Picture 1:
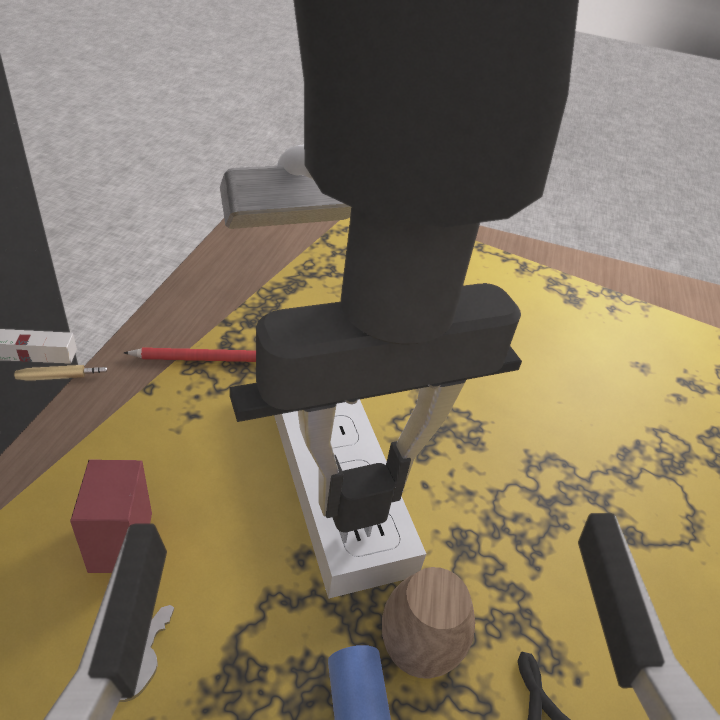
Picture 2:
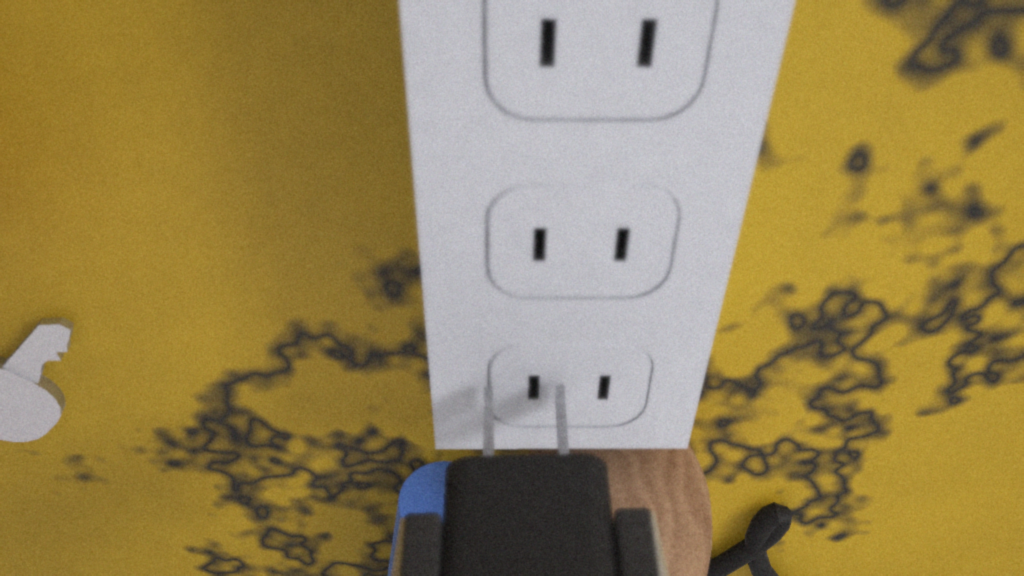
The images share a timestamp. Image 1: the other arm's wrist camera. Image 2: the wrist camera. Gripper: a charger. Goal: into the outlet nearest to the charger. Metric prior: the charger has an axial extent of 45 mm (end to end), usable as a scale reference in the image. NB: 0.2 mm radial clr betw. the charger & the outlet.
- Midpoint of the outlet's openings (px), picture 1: (369, 532)
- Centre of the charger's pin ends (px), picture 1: (354, 535)
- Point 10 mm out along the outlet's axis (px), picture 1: (371, 521)
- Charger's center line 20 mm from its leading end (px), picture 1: (359, 512)
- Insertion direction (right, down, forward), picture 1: [-0.11, 0.73, 0.67]
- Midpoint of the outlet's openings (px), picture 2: (568, 387)
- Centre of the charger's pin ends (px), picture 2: (524, 395)
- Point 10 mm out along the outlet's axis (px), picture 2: (572, 432)
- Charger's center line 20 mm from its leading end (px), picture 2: (526, 490)
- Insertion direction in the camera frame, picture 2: [-0.01, -0.69, 0.72]
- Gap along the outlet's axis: 1.5 mm
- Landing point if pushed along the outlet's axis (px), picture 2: (524, 389)
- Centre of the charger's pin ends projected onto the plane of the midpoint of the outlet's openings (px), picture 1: (354, 536)
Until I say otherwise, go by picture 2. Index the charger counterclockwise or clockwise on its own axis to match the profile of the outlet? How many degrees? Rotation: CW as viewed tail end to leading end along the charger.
2 deg clockwise
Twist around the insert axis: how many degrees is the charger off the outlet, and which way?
2°, counterclockwise
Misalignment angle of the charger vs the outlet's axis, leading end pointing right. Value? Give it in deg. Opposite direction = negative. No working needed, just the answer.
0
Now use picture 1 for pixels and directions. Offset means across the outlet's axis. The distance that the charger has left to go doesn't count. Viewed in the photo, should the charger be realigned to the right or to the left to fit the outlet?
Right
